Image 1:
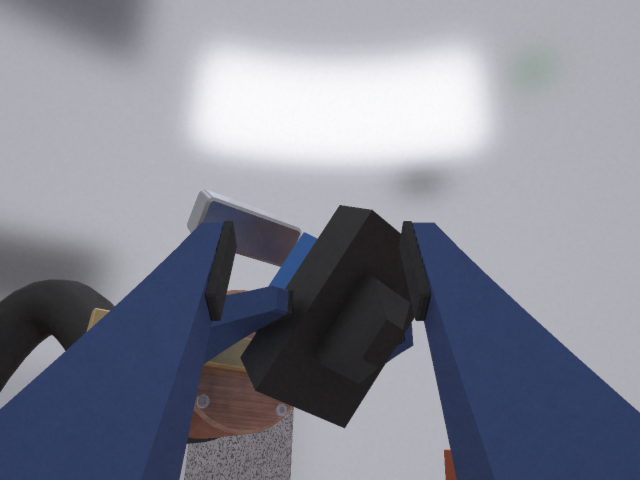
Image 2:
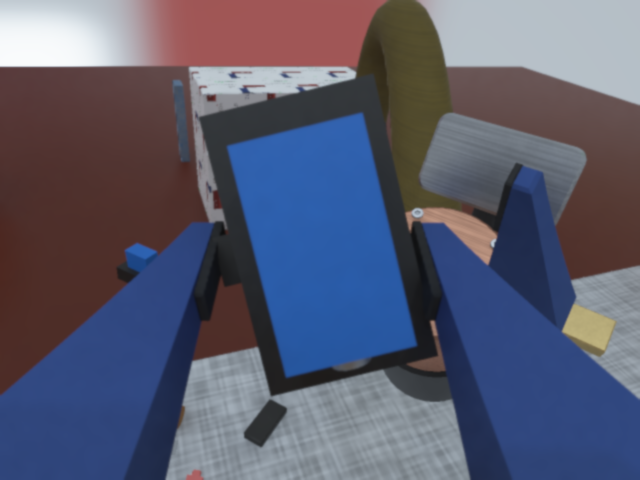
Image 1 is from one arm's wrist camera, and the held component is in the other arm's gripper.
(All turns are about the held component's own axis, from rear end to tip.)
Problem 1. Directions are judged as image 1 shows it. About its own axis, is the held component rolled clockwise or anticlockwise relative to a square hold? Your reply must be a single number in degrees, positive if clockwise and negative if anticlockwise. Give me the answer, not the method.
14
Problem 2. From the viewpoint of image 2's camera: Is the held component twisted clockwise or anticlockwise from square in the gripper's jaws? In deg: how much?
anticlockwise, 14°
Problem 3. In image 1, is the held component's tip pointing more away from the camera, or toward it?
toward
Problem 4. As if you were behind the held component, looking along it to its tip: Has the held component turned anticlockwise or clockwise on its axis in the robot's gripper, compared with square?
anticlockwise
